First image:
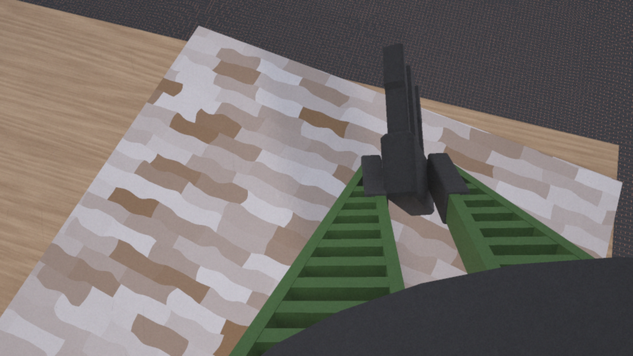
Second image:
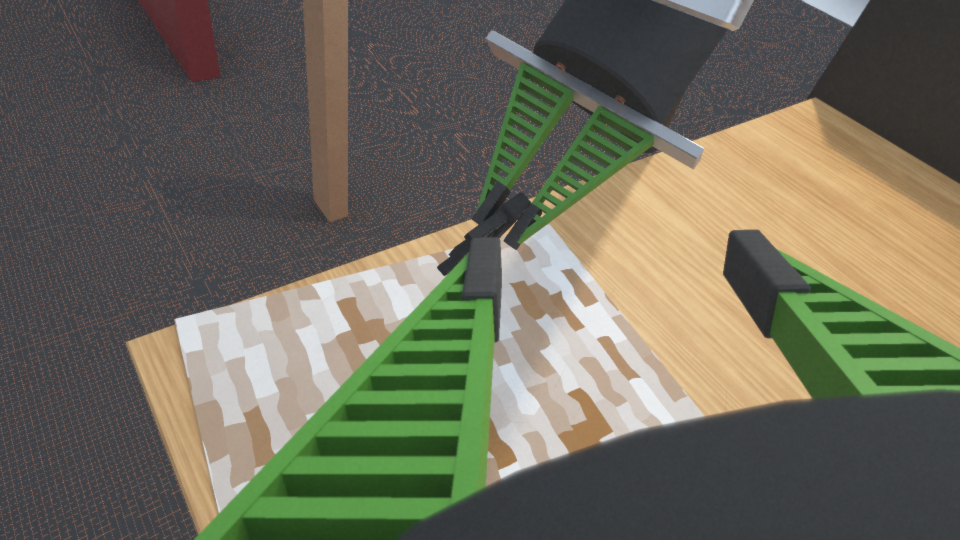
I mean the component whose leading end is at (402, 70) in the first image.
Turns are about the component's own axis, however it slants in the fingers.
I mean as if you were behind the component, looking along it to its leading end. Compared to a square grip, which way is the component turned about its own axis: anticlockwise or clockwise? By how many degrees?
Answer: anticlockwise, 18°
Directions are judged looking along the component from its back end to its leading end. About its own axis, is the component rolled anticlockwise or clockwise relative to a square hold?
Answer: anticlockwise
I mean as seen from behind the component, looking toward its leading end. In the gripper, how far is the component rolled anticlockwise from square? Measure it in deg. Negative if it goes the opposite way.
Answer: 18
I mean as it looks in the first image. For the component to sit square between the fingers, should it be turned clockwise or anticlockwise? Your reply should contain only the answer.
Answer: clockwise
